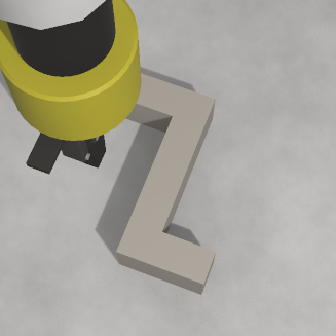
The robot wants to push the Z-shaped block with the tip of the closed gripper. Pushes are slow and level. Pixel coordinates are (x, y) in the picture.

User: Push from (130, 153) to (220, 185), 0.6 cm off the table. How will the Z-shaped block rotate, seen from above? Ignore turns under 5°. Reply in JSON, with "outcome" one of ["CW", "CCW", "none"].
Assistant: {"outcome": "CW"}

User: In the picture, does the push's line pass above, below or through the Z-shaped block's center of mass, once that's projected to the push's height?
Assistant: Above it

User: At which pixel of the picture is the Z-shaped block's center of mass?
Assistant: (167, 180)

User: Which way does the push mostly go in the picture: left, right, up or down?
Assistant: right
